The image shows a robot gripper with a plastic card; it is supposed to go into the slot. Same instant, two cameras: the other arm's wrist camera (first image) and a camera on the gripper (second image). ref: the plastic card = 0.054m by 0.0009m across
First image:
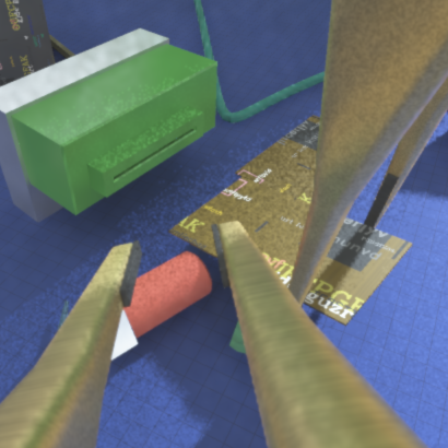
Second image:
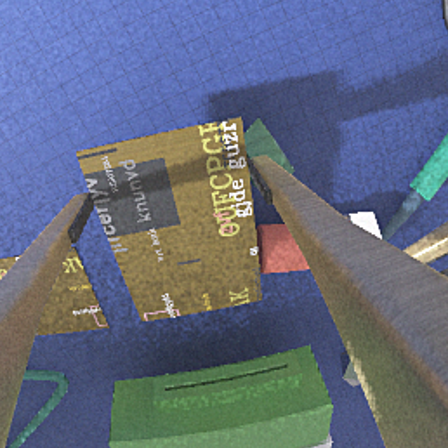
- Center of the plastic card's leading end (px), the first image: [207, 202]
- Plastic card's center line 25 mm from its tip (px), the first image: [249, 222]
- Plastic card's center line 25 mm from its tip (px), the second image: [191, 272]
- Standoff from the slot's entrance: 27.0 mm
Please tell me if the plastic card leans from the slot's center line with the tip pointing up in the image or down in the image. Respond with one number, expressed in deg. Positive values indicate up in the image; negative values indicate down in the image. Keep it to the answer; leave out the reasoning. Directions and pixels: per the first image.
-4
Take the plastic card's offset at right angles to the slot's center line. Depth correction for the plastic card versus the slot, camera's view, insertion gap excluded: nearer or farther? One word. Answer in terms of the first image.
nearer
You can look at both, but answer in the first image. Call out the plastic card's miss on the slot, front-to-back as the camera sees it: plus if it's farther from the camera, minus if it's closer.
+17.2 mm
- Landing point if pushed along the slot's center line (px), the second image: [211, 349]
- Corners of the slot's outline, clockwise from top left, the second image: [167, 386], [283, 364], [284, 366], [167, 389]
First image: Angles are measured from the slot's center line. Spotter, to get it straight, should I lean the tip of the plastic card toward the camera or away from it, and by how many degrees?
Toward the camera, 4°
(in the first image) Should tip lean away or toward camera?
toward
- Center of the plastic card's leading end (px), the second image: [201, 311]
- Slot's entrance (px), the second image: [226, 378]
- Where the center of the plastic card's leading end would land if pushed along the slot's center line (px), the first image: [166, 180]
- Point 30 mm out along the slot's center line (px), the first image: [206, 177]
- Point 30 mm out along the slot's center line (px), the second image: [216, 336]
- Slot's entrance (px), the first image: [157, 152]
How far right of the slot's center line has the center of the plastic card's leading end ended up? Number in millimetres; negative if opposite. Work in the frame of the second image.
-3.7
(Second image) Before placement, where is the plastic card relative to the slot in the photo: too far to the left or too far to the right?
It's too far to the left.
